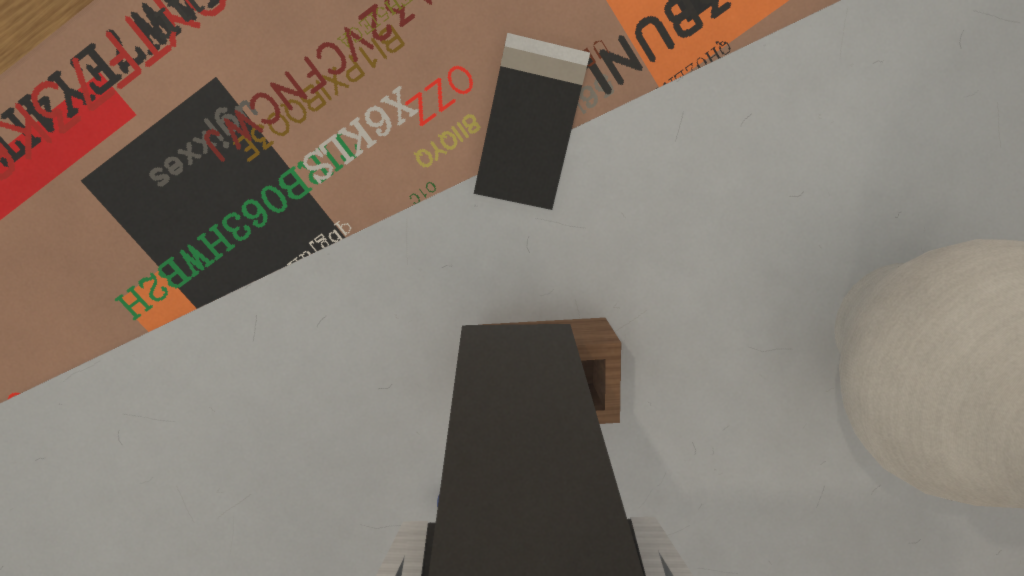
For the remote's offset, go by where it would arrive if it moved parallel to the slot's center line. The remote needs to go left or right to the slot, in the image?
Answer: Right
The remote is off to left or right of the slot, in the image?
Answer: Left
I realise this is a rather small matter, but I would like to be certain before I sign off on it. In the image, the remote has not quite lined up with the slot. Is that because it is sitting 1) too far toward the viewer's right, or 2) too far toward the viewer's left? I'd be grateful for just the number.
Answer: 2
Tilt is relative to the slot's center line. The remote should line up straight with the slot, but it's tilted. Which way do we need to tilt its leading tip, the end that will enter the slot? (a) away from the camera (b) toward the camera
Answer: b
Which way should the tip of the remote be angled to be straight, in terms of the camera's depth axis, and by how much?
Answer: Toward the camera, 2°
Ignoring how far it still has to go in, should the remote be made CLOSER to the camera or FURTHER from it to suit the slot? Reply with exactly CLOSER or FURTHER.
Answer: FURTHER
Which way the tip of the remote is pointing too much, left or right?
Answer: It points too much to the right.
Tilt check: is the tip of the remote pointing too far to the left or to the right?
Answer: right
